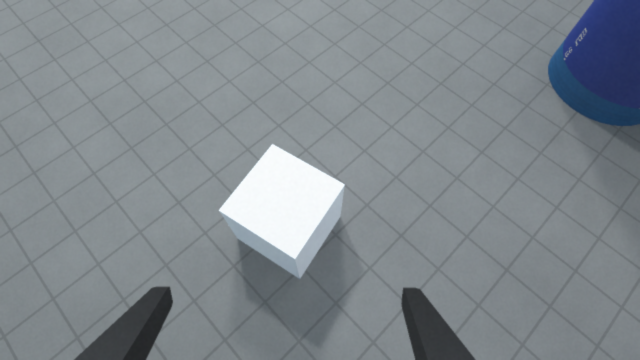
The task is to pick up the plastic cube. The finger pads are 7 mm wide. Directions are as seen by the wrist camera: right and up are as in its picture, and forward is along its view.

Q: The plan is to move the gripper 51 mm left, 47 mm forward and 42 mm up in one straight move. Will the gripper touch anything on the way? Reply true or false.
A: true
